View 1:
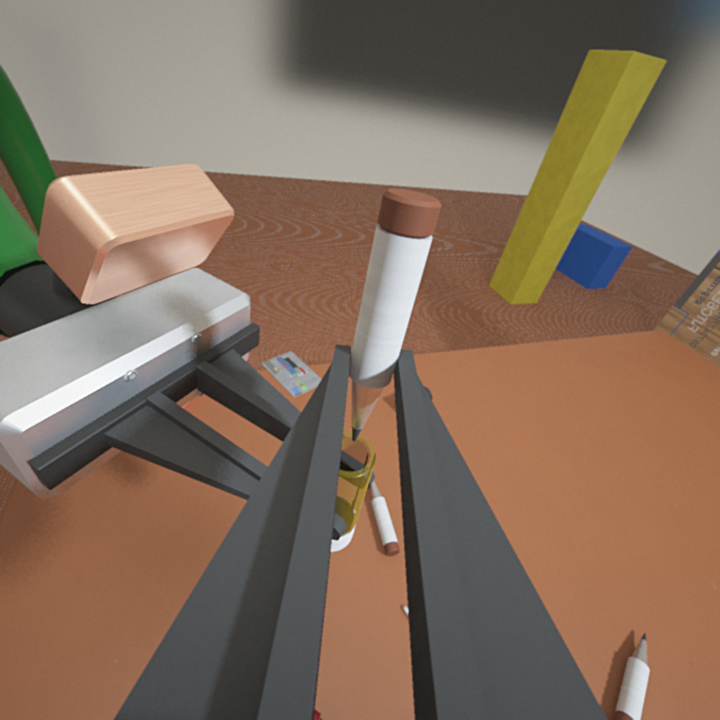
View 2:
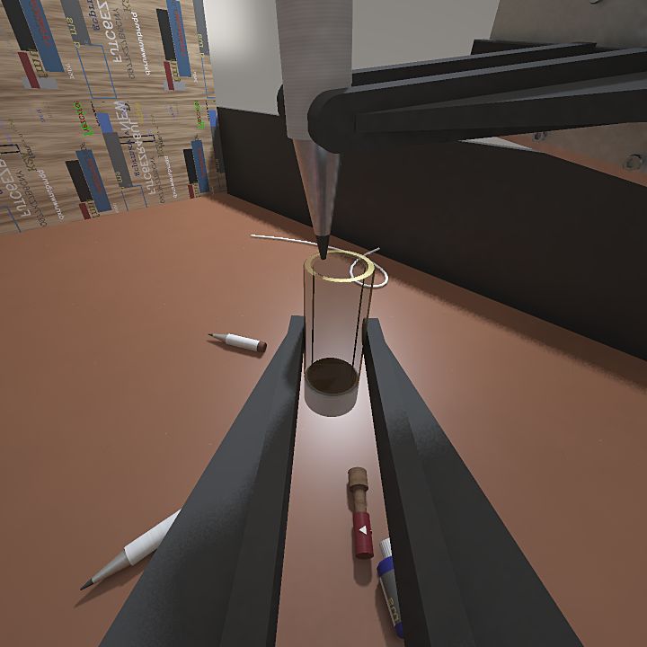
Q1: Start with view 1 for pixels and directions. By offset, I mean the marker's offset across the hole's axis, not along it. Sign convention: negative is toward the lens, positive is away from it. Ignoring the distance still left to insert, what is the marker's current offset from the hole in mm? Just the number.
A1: 4.6

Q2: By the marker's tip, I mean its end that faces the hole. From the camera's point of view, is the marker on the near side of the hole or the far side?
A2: The far side.

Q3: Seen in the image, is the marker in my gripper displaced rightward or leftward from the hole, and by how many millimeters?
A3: Rightward, 1.1 mm

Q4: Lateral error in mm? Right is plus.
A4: 1.1 mm

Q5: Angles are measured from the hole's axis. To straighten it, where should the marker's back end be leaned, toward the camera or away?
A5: It should be leaned toward the camera.

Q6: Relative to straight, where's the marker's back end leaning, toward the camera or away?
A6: It's leaning away from the camera.
